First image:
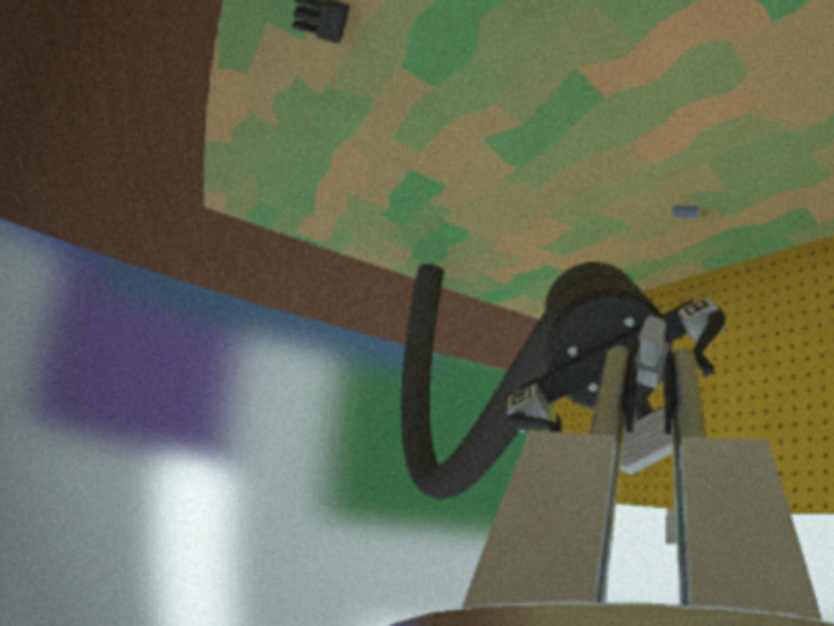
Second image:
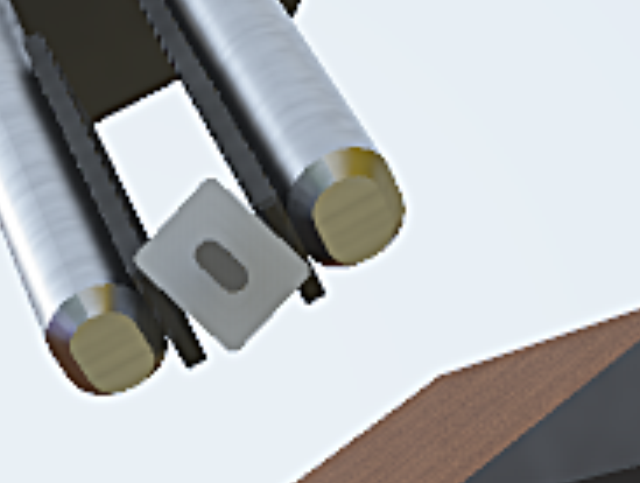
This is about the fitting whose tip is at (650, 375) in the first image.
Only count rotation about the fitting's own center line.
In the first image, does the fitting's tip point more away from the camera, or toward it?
away
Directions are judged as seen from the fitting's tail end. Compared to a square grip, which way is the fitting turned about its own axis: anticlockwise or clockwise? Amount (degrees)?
18° clockwise
